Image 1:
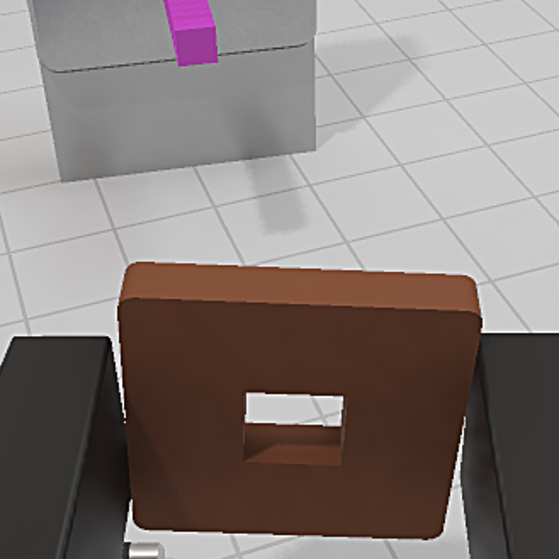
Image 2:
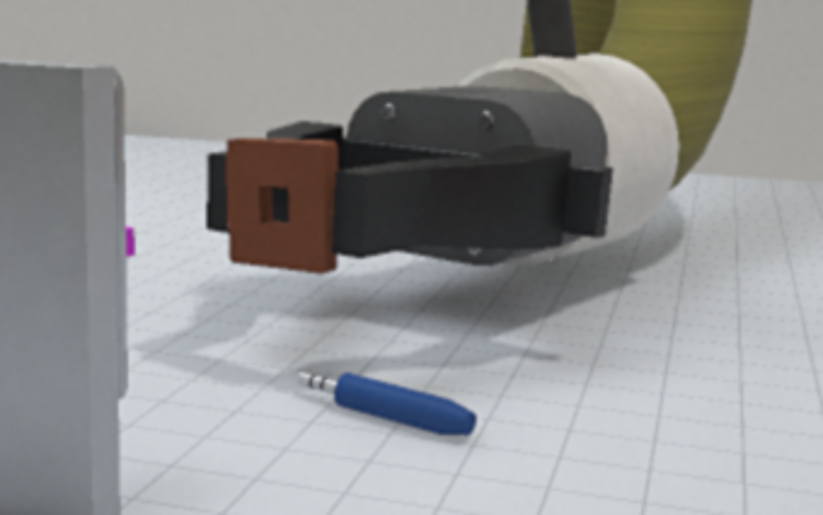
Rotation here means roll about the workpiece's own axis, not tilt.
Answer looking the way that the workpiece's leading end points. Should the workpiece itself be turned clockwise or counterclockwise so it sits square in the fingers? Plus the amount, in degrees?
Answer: 3.6° counterclockwise
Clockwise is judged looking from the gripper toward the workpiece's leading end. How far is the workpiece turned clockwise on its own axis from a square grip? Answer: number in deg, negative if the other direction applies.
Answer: 3.6
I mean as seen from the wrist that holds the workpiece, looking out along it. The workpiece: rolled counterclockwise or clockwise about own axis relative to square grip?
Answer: Clockwise
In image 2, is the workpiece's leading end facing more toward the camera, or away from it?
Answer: Toward
